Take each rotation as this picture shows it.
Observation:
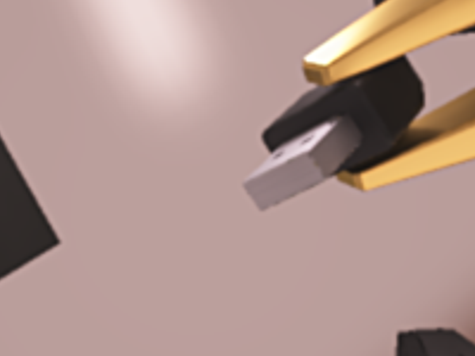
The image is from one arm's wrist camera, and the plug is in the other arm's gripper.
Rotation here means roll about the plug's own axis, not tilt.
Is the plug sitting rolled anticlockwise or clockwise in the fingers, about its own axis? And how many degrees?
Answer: 20° anticlockwise
